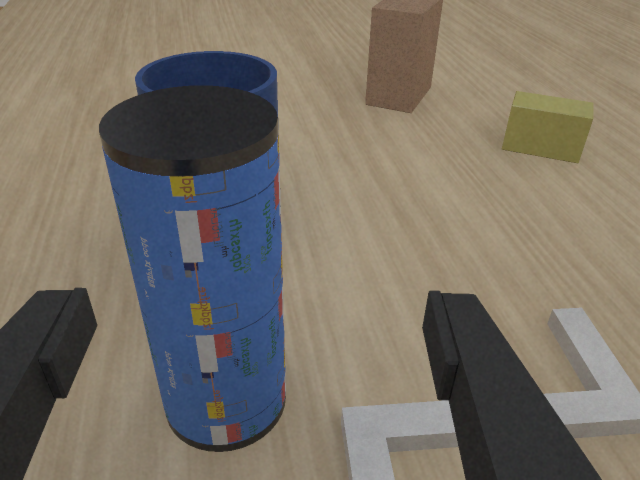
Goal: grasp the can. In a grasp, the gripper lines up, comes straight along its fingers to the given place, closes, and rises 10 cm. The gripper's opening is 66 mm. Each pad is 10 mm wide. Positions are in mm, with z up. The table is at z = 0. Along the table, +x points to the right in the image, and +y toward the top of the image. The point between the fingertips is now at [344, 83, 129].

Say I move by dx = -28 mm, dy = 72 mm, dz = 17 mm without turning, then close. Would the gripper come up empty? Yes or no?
Yes
